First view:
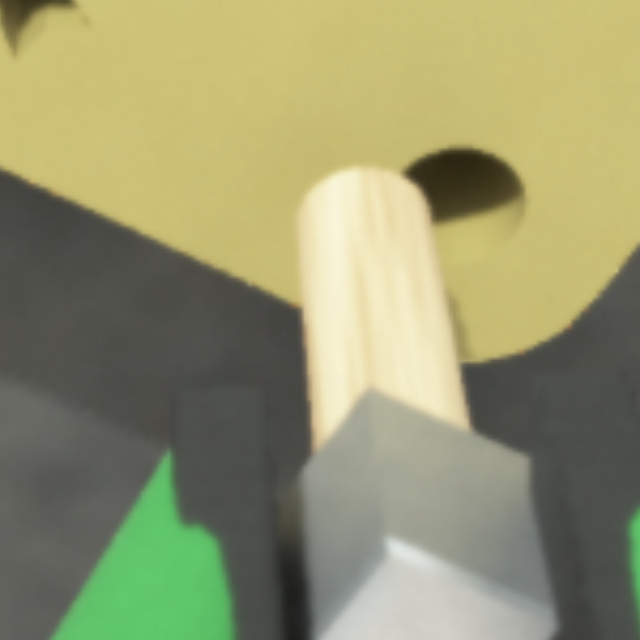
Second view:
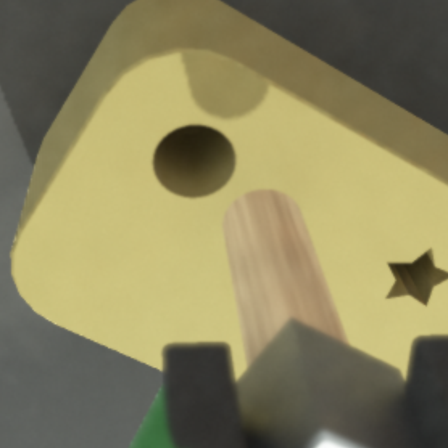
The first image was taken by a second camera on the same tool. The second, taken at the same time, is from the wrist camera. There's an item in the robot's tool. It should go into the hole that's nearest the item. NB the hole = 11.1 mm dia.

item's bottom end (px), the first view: (363, 224)
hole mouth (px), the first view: (456, 206)
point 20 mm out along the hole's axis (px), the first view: (491, 375)
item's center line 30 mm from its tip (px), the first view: (403, 522)
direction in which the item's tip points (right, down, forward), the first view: [-0.04, -0.41, 0.91]
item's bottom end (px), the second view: (262, 223)
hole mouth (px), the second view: (194, 162)
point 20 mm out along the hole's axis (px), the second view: (206, 250)
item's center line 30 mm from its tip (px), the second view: (312, 410)
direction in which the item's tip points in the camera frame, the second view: [-0.02, -0.43, 0.90]
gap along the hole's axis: 8.2 mm
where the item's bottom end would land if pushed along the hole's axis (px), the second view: (253, 190)
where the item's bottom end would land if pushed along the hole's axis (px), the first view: (355, 162)

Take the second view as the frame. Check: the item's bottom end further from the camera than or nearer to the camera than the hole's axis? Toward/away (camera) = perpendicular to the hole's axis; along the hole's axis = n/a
further

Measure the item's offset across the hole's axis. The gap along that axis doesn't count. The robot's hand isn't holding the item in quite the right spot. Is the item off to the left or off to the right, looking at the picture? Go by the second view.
It's off to the right.

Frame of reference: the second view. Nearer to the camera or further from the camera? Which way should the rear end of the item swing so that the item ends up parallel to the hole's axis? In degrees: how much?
0°
